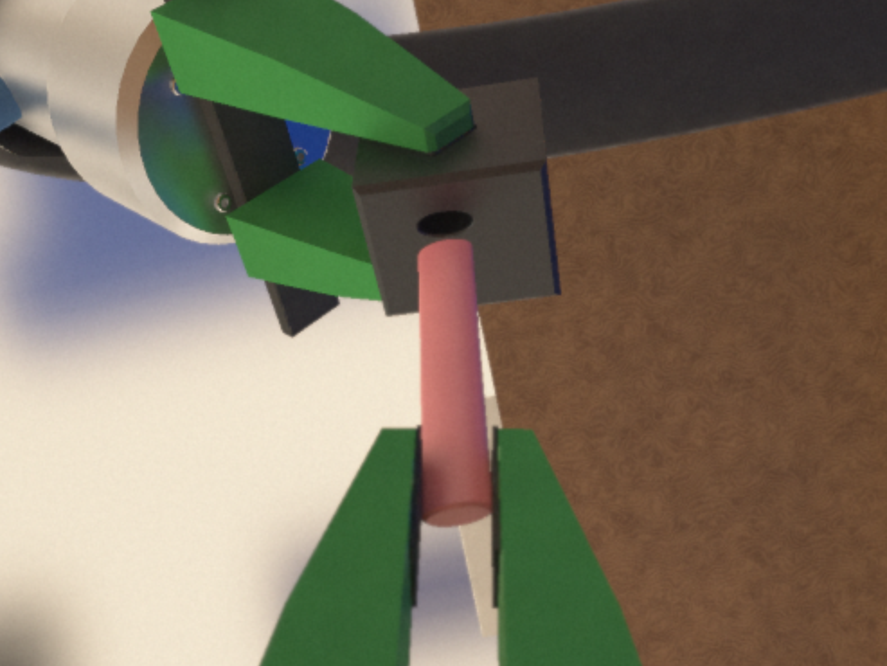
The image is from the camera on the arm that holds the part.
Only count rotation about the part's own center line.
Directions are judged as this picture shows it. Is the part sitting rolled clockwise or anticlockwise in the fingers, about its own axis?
Anticlockwise

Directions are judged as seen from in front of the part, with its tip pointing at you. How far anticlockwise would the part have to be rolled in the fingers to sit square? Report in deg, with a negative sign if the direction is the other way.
13

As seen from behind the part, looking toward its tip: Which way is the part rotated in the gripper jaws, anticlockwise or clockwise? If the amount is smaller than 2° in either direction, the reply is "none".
Anticlockwise

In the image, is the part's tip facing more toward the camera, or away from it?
Away

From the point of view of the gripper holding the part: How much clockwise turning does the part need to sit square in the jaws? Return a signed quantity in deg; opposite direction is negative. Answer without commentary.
13
